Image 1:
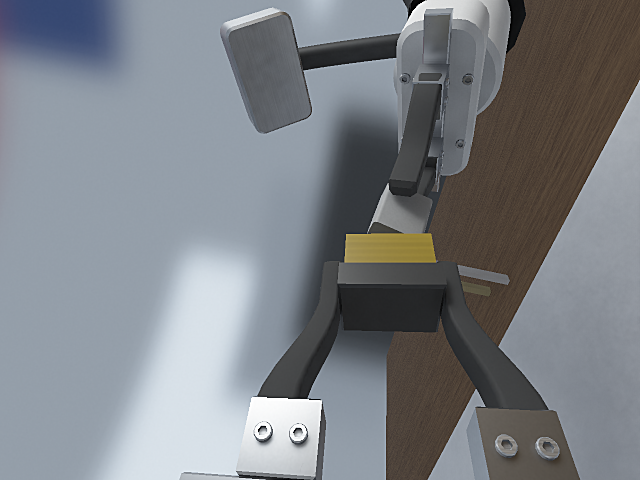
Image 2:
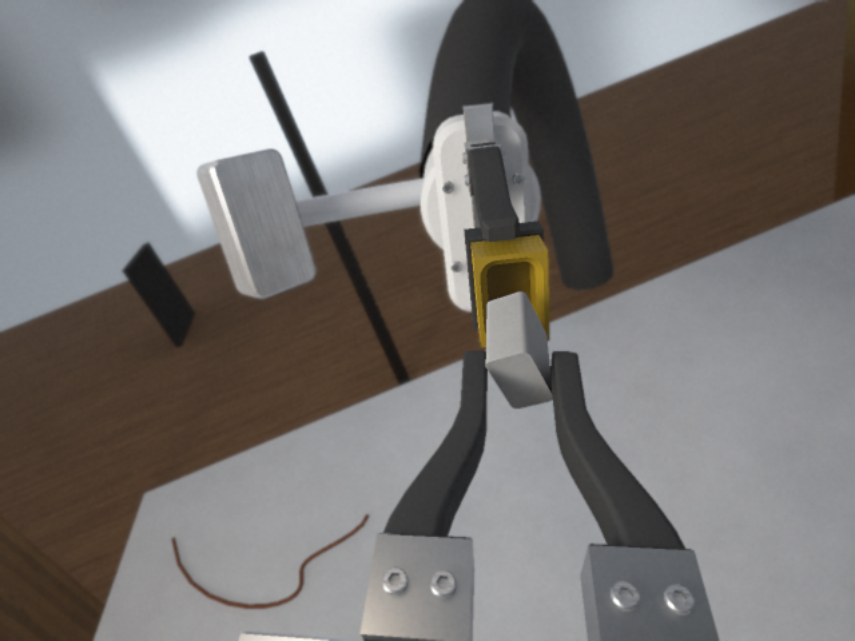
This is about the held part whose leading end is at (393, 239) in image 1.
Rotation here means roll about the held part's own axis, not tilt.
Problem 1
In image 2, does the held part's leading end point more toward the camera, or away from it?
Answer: away
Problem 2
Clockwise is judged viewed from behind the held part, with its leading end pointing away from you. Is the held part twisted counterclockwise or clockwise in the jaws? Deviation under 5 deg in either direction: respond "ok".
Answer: counterclockwise
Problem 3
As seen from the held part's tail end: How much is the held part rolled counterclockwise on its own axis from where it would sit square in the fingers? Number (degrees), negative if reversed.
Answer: +23
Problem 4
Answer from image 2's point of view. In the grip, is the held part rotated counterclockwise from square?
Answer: yes
